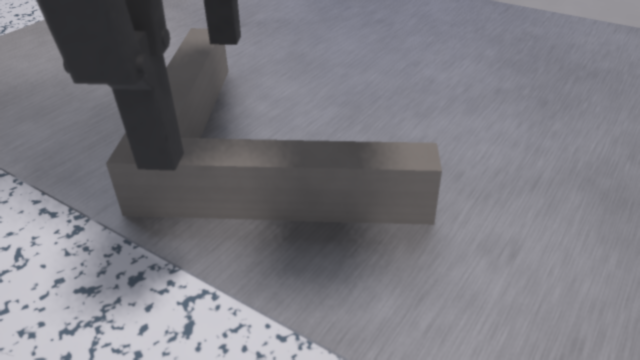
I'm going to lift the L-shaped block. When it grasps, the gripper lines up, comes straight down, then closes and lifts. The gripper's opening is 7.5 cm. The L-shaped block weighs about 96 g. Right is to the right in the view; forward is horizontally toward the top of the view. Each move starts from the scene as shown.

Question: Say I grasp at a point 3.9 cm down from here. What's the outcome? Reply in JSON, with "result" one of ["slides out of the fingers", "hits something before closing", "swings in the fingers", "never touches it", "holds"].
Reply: {"result": "holds"}

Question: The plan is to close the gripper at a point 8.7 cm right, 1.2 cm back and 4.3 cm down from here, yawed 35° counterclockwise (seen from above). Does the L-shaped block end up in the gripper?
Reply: No.

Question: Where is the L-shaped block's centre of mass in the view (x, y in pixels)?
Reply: (228, 137)

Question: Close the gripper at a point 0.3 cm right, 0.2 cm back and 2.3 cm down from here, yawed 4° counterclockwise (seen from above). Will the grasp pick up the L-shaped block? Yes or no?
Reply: No

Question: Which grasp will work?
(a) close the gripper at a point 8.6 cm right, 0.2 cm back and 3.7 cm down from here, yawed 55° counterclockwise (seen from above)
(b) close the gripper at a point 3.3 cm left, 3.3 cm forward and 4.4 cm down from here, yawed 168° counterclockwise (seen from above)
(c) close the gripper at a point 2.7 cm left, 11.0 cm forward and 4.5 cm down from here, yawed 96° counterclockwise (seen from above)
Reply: (c)

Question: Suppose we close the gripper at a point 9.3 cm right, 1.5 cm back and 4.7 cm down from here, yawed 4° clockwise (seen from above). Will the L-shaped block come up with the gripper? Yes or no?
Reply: No
